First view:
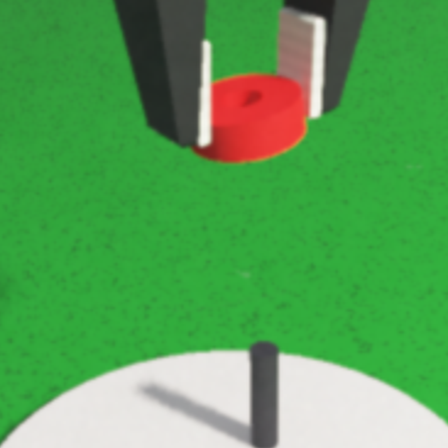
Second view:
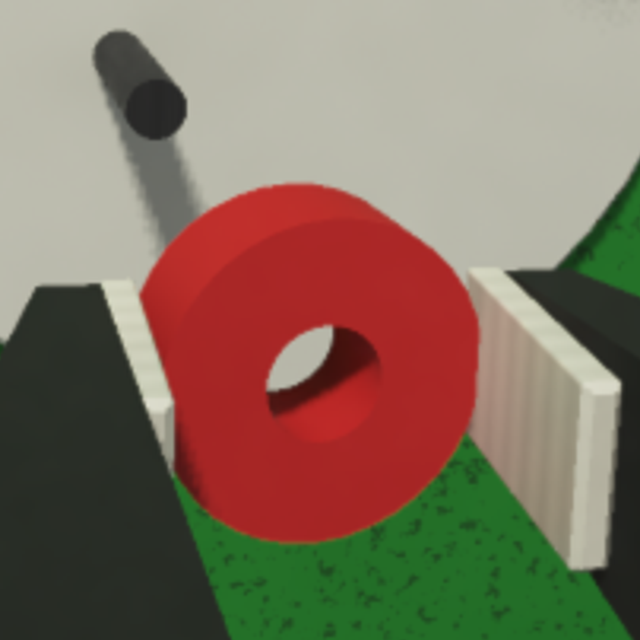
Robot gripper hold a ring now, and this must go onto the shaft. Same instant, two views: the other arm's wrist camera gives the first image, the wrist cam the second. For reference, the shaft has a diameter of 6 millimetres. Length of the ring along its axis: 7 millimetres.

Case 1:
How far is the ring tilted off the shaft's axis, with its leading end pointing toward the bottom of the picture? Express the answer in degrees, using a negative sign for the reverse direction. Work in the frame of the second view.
-1
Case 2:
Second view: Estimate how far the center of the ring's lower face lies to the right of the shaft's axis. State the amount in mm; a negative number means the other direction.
+0.4
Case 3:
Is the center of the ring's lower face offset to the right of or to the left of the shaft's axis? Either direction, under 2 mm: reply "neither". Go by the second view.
neither
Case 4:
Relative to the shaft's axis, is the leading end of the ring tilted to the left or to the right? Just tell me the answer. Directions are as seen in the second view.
Left
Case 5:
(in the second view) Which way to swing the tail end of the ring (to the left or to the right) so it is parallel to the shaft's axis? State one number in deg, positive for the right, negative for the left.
-7
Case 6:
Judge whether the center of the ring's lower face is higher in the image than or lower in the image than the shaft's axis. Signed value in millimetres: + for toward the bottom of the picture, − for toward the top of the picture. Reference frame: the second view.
+4.1
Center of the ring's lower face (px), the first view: (247, 136)
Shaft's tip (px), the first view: (263, 348)
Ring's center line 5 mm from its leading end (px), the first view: (243, 110)
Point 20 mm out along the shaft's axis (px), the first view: (262, 262)
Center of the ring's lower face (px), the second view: (279, 336)
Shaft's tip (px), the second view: (156, 109)
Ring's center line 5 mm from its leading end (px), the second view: (309, 368)
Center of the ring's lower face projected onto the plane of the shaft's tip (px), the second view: (160, 150)
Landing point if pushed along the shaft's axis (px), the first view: (250, 340)
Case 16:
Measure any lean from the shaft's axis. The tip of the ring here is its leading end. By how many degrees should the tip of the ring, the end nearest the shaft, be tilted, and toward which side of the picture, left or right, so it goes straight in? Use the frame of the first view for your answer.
6° to the left
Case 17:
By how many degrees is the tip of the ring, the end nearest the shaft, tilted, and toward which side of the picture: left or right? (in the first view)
6° to the right
